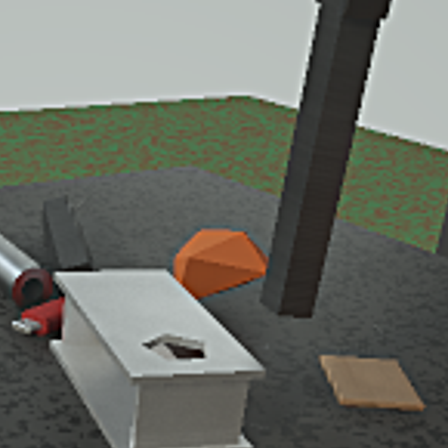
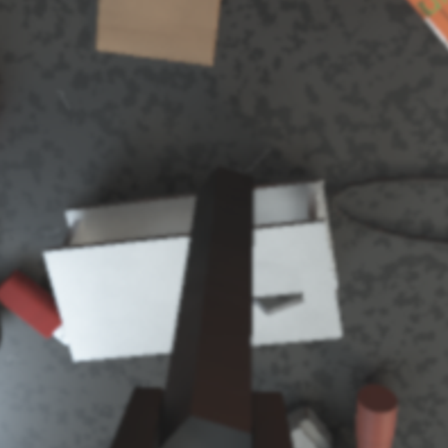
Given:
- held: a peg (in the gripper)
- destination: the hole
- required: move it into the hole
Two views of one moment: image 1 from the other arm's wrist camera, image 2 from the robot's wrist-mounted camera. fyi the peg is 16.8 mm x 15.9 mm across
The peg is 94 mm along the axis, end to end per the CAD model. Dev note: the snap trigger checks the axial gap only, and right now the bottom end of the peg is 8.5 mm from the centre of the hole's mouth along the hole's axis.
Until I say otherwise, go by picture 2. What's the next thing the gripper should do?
Tilt the peg's rear end 2 deg left, pivoting on its tip. Twist it 10 deg counterclockwise, as seen from its rear end. Move the peg 15.1 mm right and 34.4 mm away from the camera. Then guide it straight in.
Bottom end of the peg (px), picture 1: [288, 307]
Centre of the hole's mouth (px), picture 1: [177, 347]
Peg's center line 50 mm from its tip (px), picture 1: [325, 140]
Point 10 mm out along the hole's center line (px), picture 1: [181, 315]
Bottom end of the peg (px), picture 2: [228, 193]
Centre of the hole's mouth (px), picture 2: [273, 287]
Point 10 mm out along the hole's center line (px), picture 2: [272, 308]
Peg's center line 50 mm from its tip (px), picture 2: [219, 300]
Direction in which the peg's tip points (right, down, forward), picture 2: [0.05, -0.31, 0.95]
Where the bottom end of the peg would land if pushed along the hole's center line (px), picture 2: [230, 179]
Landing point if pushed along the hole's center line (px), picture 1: [284, 334]

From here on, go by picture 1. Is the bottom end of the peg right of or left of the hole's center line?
Right

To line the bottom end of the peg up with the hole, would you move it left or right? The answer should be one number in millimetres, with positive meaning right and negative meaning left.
-30.4
